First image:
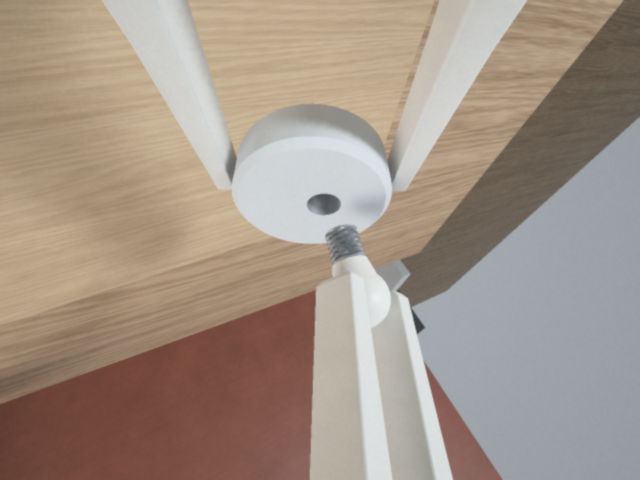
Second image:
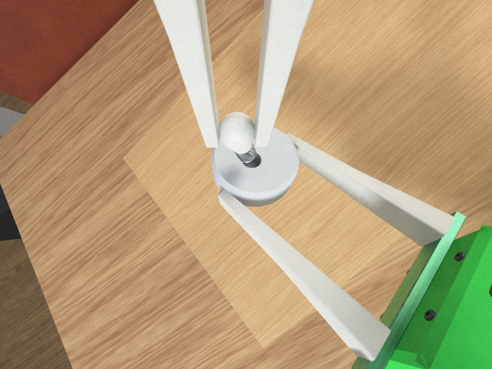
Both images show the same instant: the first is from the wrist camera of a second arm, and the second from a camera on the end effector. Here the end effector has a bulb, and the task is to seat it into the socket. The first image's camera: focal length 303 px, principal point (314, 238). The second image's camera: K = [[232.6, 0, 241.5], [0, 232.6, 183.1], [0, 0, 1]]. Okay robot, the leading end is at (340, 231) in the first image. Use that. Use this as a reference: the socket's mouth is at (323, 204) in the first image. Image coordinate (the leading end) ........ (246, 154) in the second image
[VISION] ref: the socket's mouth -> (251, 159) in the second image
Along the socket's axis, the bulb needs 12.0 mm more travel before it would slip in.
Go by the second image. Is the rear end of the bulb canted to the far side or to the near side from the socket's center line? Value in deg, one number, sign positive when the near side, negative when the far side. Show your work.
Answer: Leading end at (246, 154)
30 mm back along its center line: (234, 125)
If it were straight, that would be at (250, 121)
The difference has a component of 4.4 px to the near side
At about 1.59 px/mm, that's 4.4 / 1.59 = 2.8 mm
Its rear end leans asin(2.8 / 30) = 5° that way, so its leading end points to the far side
=> 5

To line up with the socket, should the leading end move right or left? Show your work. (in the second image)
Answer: Leading end at (246, 154), socket at (251, 159)
Gap along the axis ≈ 12.0 mm
Pushed straight in, it lands at (245, 164)
Its miss has a component of 5.1 px left
Scale that way ≈ 1.52 px/mm
Offset = 5.1 / 1.52 = 3.4 mm
=> right

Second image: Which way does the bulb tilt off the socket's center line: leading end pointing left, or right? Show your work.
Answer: Leading end at (246, 154)
30 mm back along its center line: (234, 125)
If it were straight, that would be at (250, 121)
The difference has a component of 16.0 px left
At about 2.03 px/mm, that's 16.0 / 2.03 = 7.9 mm
Its rear end leans asin(7.9 / 30) = 15° that way, so its leading end points right
=> right

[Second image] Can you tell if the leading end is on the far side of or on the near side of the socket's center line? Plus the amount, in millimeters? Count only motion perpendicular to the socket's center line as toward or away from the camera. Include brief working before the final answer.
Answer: The second image: leading end at (246, 154), socket at (251, 159)
The first image: leading end at (340, 231), socket at (323, 204)
Let g be the gap along the axis, d the offset away from the second image's camera, and s the offset to the right in the second image
s ≈ -3.4 mm
In the second image it looks 2.5 mm out along the axis: 0.54 g + 0.84 d + 0.02 s = 2.5
In the first image it looks 9.5 mm out along the axis: 0.78 g + 0.35 d - 0.52 s = 9.5
Solving: g = 12.0 mm, d = -4.7 mm
=> 4.7 mm to the near side
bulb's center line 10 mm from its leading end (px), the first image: (348, 257)
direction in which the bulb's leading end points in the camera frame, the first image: [-0.23, -0.90, 0.38]
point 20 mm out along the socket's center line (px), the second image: (254, 141)
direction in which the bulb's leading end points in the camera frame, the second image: [0.23, 0.38, 0.90]
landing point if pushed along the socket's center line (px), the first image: (339, 204)
